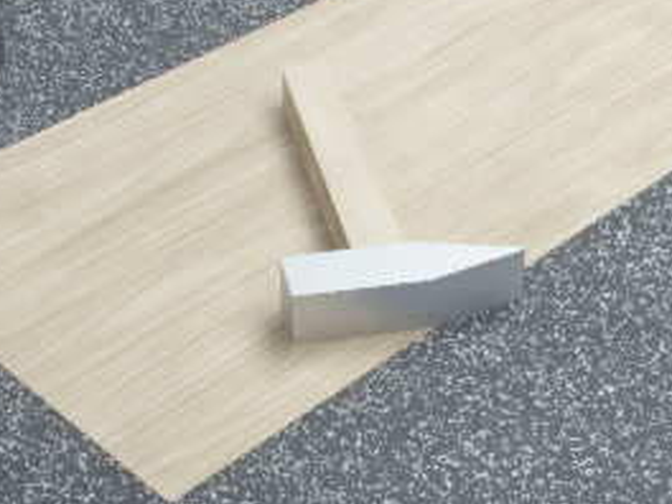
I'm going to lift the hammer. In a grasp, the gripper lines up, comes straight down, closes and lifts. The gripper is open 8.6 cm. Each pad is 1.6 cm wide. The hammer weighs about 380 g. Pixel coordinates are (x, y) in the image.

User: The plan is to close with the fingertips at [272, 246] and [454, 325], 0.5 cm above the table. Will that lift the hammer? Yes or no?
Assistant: Yes
